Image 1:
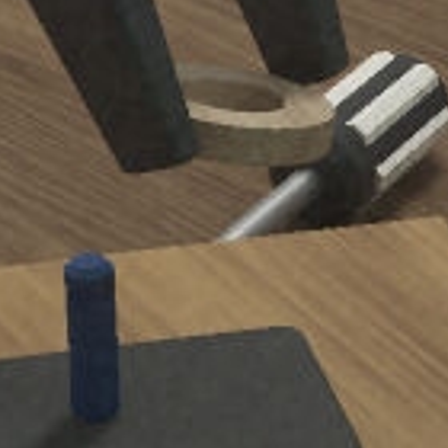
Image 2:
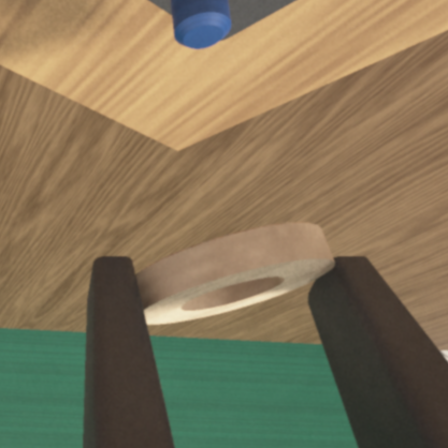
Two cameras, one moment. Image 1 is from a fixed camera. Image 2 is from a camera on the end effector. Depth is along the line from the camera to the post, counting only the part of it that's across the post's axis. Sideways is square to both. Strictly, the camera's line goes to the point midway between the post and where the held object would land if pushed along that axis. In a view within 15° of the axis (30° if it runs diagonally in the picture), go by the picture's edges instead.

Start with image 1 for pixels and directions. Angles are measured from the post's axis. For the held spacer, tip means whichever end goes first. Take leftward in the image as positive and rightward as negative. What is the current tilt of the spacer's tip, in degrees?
9.2°
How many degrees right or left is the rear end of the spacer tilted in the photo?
9.2° right.
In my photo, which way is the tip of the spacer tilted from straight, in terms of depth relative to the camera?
Toward the camera
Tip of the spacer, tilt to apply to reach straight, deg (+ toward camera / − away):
-8.8°
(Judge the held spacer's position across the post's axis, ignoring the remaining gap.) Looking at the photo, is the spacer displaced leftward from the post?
No
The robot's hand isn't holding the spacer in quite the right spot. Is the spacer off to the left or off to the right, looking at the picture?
It's off to the right.
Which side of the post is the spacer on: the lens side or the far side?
the lens side
